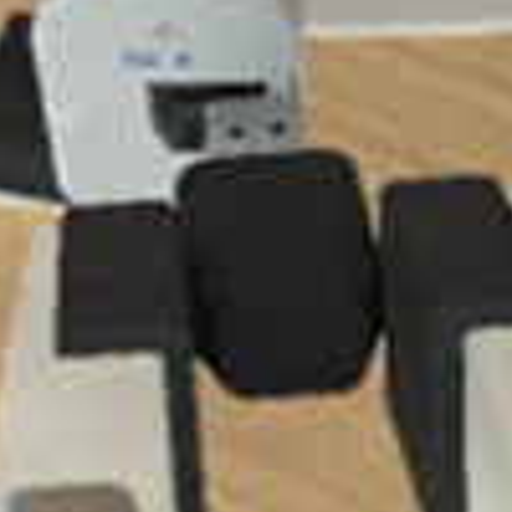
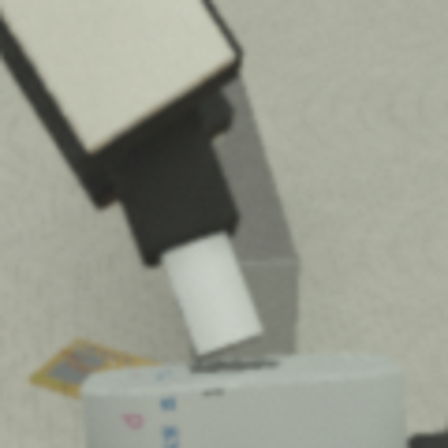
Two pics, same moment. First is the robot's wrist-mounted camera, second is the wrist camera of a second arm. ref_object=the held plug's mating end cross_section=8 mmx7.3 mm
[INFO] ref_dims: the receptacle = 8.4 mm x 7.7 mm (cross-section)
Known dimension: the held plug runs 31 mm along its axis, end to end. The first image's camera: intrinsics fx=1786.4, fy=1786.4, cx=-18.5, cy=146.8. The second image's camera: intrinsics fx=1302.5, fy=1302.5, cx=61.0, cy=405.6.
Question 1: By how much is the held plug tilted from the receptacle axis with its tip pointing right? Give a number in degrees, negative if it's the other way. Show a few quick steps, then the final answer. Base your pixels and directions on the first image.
Tip at [252, 132]
30 mm back along its center line: [291, 343]
If it were straight, that would be at [236, 422]
The difference has a component of 47.3 px right
At about 13.48 px/mm, that's 47.3 / 13.48 = 3.5 mm
Its rear end leans asin(3.5 / 30) = 7° that way, so its tip points left
Final answer: -7
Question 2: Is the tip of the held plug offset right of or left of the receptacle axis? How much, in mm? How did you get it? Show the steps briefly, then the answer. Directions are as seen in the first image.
Tip at [252, 132], receptacle at [208, 118]
Gap along the axis ≈ 1.7 mm
Pushed straight in, it lands at [253, 118]
Its miss has a component of 45.5 px right
Scale that way ≈ 11.4 px/mm
Offset = 45.5 / 11.4 = 4.0 mm
Final answer: right, 4.0 mm
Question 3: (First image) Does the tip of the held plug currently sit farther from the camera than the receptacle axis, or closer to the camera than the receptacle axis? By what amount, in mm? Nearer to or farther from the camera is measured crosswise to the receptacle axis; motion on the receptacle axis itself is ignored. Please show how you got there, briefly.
The first image: tip at [252, 132], receptacle at [208, 118]
The second image: tip at [230, 347], receptacle at [234, 366]
Let g be the gap along the axis, d the offset away from the first image's camera, and s the offset to the right in the first image
s ≈ 4.0 mm
In the first image it looks 1.0 mm out along the axis: 0.74 g + 0.67 d - 0.01 s = 1.0
In the second image it looks -0.2 mm across the axis (right is positive): 1.0 d + 0.03 s = -0.2
Solving: g = 1.7 mm, d = -0.3 mm
Final answer: closer, 0.3 mm
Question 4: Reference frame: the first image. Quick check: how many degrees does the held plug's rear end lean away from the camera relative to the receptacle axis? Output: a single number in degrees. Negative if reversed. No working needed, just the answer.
-17
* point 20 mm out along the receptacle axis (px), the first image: [193, 299]
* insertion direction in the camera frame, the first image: [0.14, -0.75, 0.65]
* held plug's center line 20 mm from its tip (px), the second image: [166, 179]
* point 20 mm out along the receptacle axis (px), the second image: [222, 177]
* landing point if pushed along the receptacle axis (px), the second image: [231, 362]
